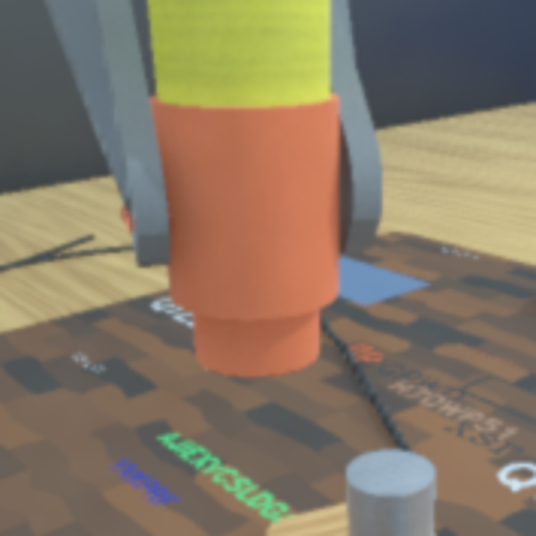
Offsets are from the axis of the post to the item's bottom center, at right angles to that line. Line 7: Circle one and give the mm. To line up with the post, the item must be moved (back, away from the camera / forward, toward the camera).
Forward, toward the camera, 5.6 mm
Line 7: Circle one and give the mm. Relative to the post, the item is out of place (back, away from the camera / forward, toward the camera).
Back, away from the camera, 5.6 mm
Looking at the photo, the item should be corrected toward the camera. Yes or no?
Yes
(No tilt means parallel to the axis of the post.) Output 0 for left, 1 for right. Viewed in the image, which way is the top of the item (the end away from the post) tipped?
1
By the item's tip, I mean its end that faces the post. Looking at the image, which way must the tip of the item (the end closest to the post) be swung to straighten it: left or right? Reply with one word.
right
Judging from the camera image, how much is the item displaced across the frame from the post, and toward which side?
22.1 mm toward the left
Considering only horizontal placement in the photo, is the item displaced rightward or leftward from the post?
It's displaced leftward.
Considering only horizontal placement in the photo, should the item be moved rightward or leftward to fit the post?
It should be moved rightward.
